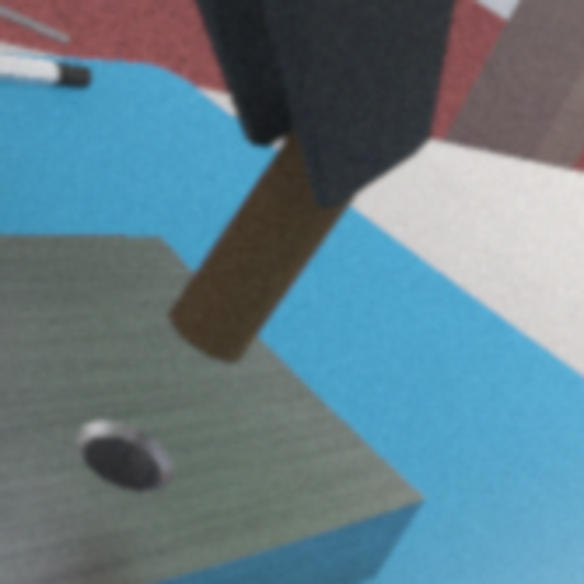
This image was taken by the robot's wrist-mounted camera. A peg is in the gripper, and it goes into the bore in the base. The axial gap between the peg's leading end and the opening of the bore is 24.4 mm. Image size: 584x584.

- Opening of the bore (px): (125, 456)
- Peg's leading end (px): (205, 334)
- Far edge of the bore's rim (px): (135, 434)
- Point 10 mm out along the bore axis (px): (148, 406)
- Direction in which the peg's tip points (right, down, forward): [-0.58, 0.81, 0.12]
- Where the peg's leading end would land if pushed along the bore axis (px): (145, 460)
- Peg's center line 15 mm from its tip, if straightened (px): (247, 246)
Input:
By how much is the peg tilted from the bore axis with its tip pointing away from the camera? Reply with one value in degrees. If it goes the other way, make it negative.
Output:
-5
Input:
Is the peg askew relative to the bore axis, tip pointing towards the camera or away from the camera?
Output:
Towards
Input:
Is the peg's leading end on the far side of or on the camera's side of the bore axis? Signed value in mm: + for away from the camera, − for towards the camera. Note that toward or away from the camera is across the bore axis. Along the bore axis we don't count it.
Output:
1
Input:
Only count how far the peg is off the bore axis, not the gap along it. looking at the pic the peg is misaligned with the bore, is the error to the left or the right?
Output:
to the right
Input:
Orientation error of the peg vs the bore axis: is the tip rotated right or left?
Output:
Left
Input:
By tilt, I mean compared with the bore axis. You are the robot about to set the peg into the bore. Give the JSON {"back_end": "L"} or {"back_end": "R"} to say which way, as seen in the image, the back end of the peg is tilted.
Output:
{"back_end": "R"}
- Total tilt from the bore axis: 9°
